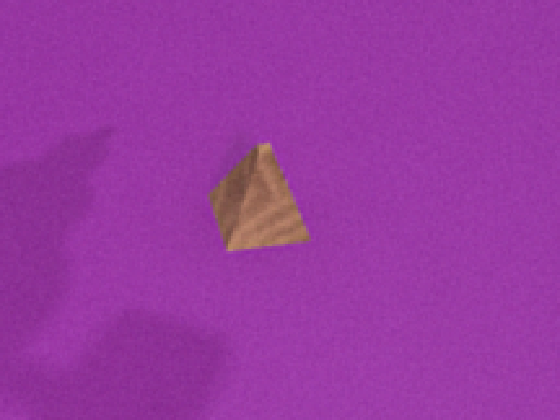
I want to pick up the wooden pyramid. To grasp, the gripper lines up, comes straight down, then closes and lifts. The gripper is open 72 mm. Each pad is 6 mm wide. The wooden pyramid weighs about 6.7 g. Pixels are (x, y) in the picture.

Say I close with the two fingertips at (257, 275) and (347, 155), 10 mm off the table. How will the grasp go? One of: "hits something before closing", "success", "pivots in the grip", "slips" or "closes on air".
slips
